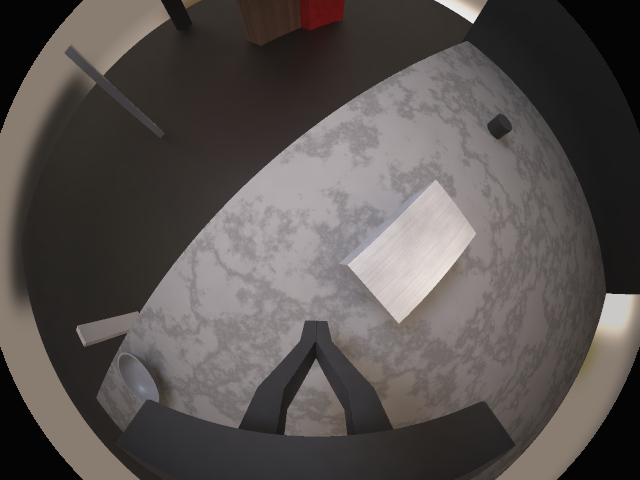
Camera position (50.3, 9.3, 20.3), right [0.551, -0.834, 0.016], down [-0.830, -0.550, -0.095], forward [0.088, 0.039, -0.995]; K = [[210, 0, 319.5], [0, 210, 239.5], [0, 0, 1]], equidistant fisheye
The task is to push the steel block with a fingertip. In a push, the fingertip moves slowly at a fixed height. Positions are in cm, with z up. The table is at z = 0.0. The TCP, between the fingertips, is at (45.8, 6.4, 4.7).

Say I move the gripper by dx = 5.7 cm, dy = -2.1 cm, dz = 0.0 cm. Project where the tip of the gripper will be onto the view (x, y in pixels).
(380, 282)

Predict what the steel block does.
It slides along with almost no turn.
